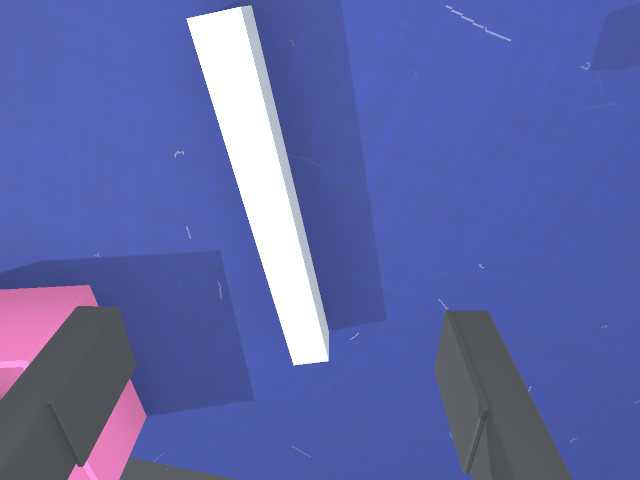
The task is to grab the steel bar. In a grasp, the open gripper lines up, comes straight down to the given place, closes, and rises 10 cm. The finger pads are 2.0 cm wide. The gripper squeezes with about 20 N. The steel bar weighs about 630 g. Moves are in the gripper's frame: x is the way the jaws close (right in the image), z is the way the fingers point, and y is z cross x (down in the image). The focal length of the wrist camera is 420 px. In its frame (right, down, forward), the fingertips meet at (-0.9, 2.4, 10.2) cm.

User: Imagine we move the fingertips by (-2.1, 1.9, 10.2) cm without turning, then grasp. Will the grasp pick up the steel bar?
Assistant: Yes
